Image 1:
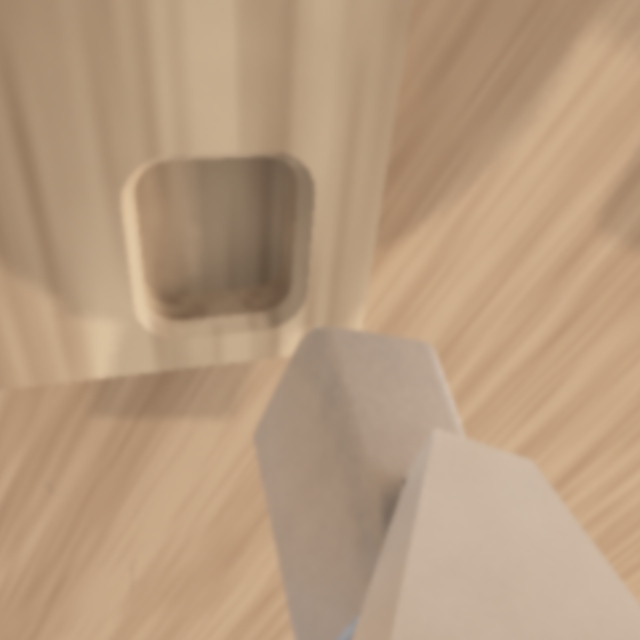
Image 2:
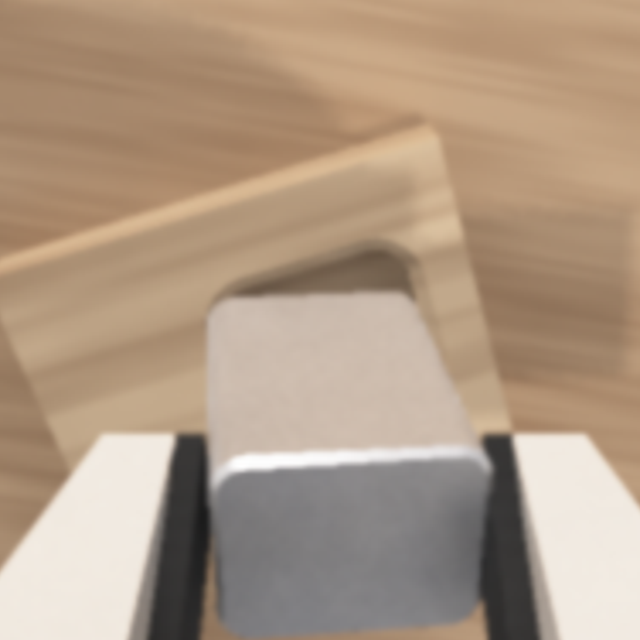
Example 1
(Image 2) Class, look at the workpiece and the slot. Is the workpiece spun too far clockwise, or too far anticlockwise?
clockwise

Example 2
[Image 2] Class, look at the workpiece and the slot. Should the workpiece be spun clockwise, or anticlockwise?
anticlockwise

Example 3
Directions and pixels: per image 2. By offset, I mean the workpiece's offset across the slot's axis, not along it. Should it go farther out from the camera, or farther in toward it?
Farther out from the camera, 8.4 mm.

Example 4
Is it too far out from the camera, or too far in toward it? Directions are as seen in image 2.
Too far in toward the camera, 8.4 mm.

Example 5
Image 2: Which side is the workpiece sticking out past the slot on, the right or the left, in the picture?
left

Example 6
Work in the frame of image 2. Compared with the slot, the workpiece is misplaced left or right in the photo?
Left

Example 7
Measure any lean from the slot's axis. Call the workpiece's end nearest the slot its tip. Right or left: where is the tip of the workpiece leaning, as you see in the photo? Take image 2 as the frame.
left

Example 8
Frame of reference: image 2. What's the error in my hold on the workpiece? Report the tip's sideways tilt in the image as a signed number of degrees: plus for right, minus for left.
-3.3°

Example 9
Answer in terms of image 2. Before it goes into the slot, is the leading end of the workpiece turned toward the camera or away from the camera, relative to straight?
toward
